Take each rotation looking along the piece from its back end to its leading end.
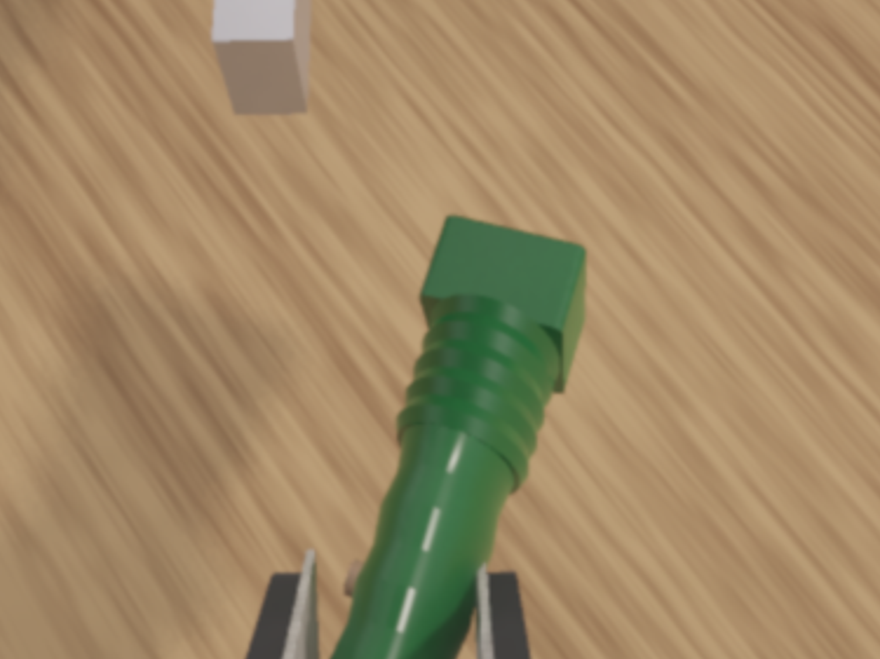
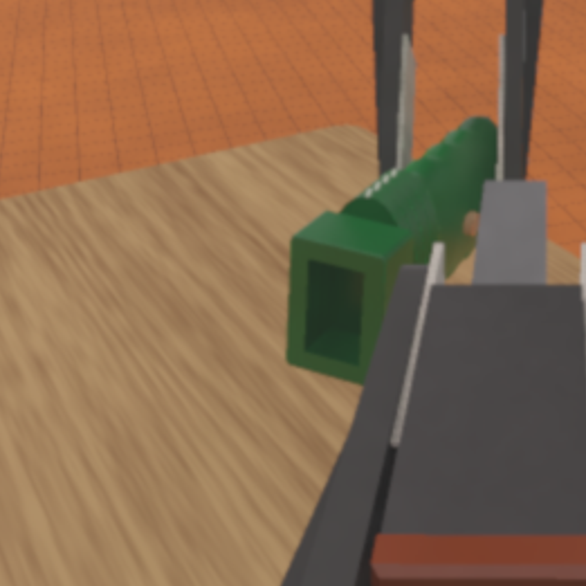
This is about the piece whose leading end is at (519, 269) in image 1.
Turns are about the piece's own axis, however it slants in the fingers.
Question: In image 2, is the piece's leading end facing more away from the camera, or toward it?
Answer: Toward
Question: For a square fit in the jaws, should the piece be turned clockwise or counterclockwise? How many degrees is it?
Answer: 6° clockwise
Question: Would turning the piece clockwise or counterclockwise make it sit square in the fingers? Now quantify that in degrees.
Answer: 6° clockwise
